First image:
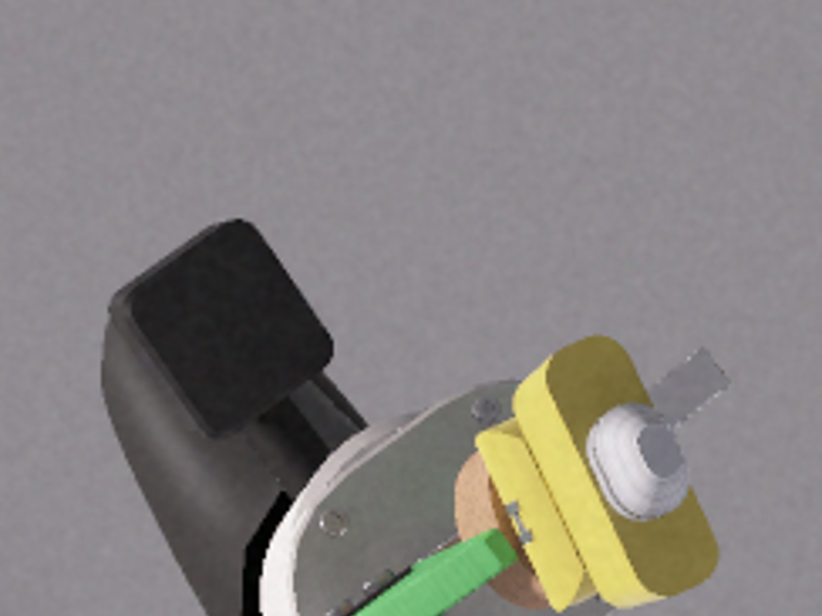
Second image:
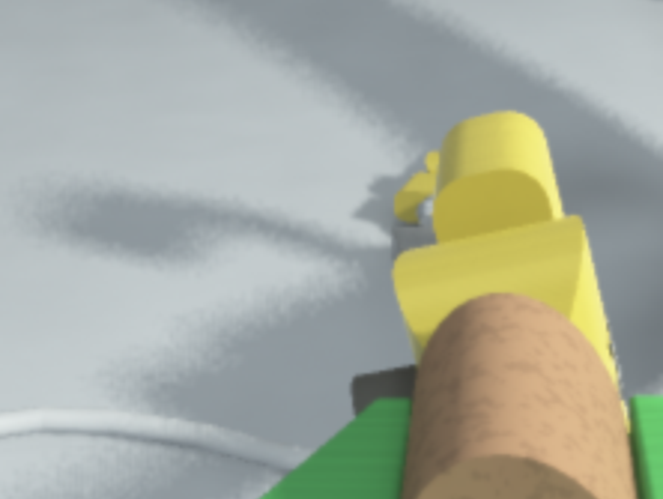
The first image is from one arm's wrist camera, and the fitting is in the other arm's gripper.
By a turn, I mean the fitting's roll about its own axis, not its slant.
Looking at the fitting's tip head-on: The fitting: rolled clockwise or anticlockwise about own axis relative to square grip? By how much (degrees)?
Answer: Clockwise, 12°
